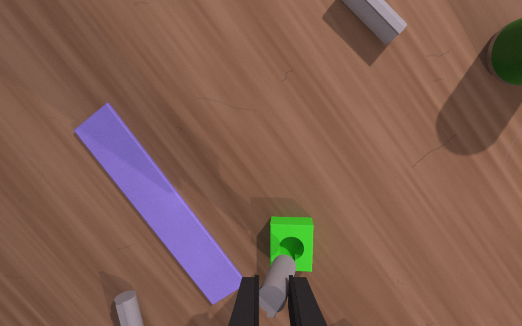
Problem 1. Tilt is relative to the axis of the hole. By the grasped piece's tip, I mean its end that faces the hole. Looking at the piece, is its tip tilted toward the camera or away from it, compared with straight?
away

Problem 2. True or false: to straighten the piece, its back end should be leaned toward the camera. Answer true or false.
false

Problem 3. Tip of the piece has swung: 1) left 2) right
2

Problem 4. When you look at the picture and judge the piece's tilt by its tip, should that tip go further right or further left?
The tip should go further left.

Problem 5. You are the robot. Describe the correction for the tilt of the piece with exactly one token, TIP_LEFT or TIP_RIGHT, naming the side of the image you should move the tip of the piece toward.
TIP_LEFT

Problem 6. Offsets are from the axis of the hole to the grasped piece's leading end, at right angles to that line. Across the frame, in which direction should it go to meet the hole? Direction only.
right

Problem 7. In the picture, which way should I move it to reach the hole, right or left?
right

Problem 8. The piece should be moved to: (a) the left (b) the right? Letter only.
b

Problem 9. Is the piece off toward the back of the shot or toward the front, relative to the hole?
Toward the back

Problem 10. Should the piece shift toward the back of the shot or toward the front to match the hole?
Toward the front

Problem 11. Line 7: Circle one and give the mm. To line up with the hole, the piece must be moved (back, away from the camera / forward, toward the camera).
Forward, toward the camera, 5 mm
